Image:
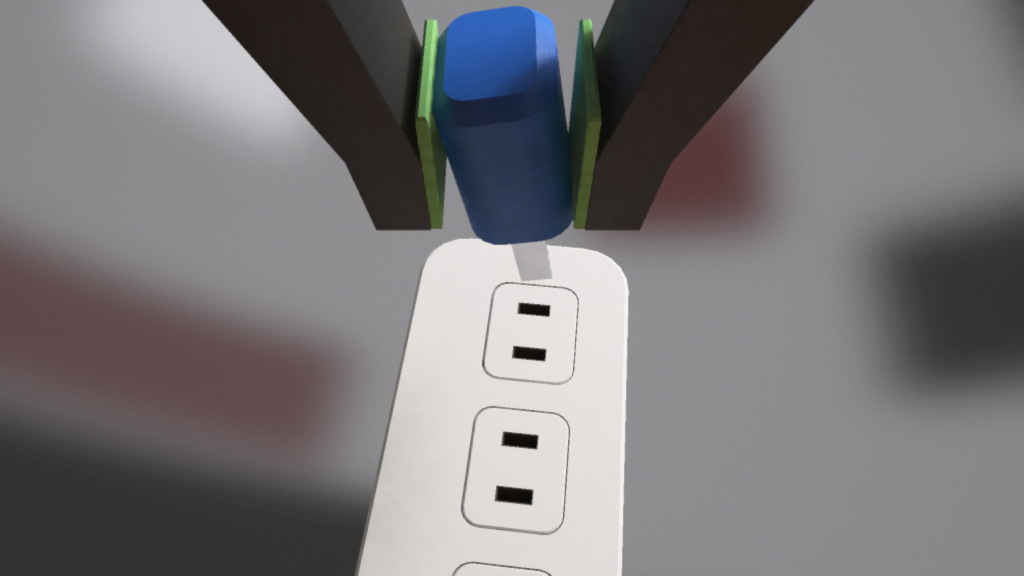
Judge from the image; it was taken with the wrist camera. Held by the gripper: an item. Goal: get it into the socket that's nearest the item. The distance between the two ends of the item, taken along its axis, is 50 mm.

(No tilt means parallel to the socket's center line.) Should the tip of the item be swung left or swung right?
It should be swung left.
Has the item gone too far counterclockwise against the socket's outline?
Yes
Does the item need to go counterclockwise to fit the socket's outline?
No
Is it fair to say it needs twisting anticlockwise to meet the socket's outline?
No
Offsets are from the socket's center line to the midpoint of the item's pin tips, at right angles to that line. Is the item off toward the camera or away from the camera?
toward the camera
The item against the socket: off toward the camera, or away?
toward the camera
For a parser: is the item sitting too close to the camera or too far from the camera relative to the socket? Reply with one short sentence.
It is too close to the camera.
